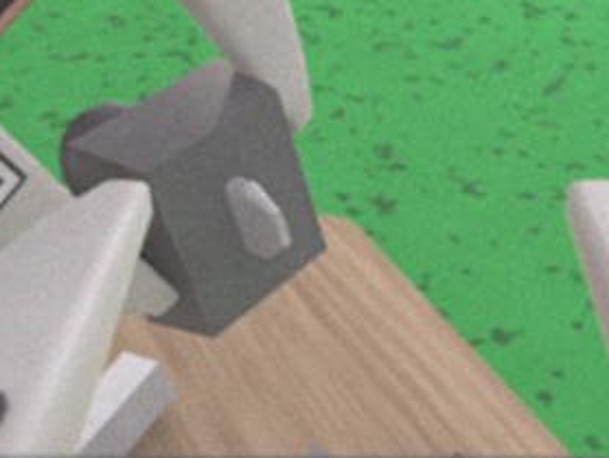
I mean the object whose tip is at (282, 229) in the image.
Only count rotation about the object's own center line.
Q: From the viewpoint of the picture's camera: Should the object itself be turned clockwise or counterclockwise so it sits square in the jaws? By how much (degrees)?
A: counterclockwise, 20°
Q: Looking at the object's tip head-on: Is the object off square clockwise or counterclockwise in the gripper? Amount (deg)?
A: clockwise, 20°
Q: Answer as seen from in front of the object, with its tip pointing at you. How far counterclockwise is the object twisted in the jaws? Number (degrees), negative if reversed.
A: -20
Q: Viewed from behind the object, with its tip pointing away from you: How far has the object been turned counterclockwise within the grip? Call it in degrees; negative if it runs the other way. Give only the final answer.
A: 20
